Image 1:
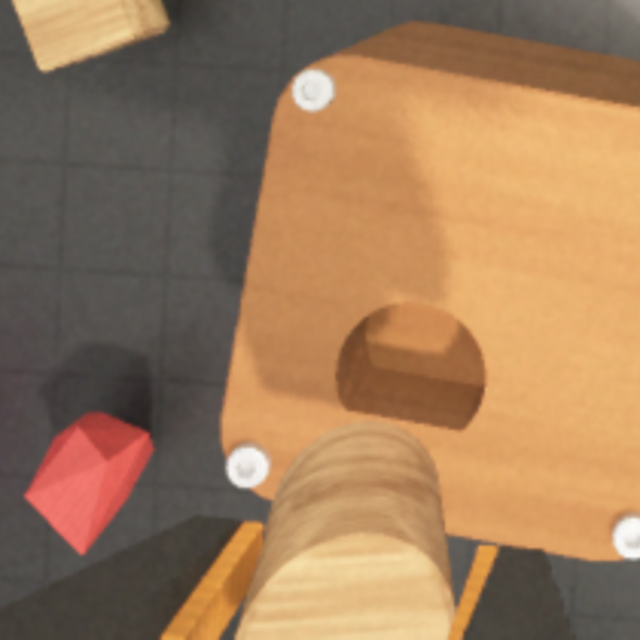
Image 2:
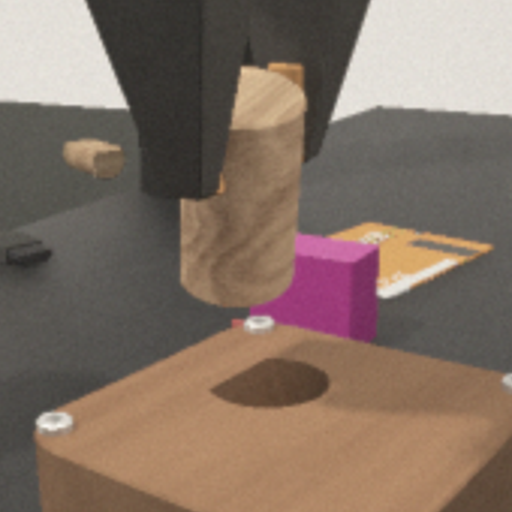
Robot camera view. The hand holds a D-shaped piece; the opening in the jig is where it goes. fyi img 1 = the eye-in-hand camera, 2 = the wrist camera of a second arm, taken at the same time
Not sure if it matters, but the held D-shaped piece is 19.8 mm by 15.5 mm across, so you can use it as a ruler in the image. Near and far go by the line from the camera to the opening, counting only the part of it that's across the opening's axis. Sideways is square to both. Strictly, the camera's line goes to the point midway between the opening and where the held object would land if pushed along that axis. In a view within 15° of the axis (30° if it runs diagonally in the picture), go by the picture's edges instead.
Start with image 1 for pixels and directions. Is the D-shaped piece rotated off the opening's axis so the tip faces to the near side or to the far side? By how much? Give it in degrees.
Far side, 18 degrees

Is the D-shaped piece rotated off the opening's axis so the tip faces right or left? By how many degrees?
Left, 10 degrees

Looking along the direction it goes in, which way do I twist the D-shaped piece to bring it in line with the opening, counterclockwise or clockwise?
Twist it 5° clockwise.

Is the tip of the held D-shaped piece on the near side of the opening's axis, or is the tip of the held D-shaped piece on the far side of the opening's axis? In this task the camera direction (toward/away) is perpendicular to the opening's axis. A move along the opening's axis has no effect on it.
Far side

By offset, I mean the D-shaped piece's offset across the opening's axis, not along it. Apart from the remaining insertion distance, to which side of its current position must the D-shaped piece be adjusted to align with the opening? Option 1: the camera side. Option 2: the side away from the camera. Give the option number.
1
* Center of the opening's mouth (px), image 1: [410, 376]
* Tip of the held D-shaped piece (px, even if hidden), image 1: [357, 504]
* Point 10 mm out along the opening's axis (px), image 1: [388, 413]
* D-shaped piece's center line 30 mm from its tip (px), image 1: [348, 630]
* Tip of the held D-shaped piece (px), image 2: [235, 273]
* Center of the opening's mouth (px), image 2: [268, 381]
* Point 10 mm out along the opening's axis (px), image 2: [268, 328]
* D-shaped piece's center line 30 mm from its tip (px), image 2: [240, 119]
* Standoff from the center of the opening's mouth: 18.5 mm
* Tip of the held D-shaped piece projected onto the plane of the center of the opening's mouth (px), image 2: [236, 372]
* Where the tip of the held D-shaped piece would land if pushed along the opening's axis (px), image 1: [402, 424]
